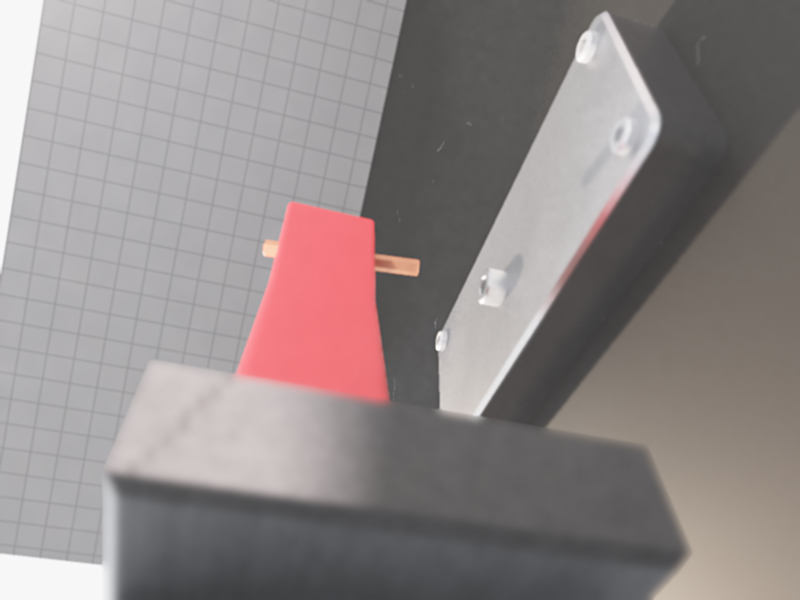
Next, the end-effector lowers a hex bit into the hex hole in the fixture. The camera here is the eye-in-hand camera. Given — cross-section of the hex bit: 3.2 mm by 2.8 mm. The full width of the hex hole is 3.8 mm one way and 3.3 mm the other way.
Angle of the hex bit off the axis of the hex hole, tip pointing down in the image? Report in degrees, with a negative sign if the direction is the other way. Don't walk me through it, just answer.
-4.6

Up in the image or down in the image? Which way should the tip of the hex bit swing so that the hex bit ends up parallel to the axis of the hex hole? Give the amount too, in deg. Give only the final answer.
Down, 4.6°

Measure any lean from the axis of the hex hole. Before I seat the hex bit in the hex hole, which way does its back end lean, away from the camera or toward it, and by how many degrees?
Away from the camera, by 10.1 degrees.

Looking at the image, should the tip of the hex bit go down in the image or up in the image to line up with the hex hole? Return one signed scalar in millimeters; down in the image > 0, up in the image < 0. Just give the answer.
0.7

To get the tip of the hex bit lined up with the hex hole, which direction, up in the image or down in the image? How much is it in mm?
Down, 0.7 mm

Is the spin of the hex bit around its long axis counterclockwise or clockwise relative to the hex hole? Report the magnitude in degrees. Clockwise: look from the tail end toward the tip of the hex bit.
Unclear from this view: probably between 1.0° counterclockwise and 30.0° counterclockwise. I'd look again from closer, or from another side.
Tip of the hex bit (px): x=418, y=268
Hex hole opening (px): x=482, y=285
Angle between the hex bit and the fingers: 96.0°
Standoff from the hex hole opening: 13.6 mm
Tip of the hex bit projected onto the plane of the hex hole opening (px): x=482, y=281
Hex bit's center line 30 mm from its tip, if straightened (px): x=268, y=235
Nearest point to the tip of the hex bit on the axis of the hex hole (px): x=418, y=271
